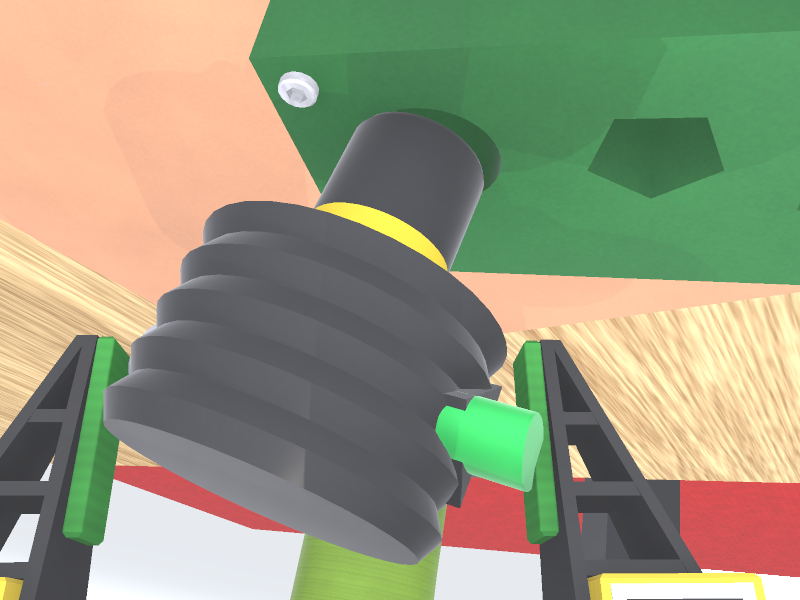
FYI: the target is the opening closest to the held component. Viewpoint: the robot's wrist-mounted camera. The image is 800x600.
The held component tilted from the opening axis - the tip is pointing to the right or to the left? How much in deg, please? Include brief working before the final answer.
Tip at (419, 160)
50 mm back along its center line: (273, 471)
If it were straight, that would be at (349, 493)
The difference has a component of 80.4 px to the left
At about 8.33 px/mm, that's 80.4 / 8.33 = 9.7 mm
Its back end leans asin(9.7 / 50) = 11° that way, so its tip points to the right
Answer: 11 degrees right
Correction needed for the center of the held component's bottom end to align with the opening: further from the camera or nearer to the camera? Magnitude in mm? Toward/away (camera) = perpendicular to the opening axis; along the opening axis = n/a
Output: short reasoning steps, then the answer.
Tip at (419, 160), opening at (429, 158)
Gap along the axis ≈ 2.1 mm
Pushed straight in, it lands at (421, 149)
Its miss has a component of 7.1 px nearer to the camera
Scale that way ≈ 4.13 px/mm
Offset = 7.1 / 4.13 = 1.7 mm
Answer: 1.7 mm further
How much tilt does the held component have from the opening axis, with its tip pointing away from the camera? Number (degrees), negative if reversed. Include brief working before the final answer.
If it were straight, the held component would be seen about 53° from end-on
It's seen about 55° from end-on
Its back end leans 55 - 53 = 2° further from the camera, so its tip points nearer to the camera
Answer: -2
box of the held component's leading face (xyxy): [358, 111, 482, 203]
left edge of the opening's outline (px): (358, 144)
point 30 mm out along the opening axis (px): (393, 334)
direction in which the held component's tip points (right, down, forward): [0.37, -0.83, 0.42]
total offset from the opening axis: 2.2 mm
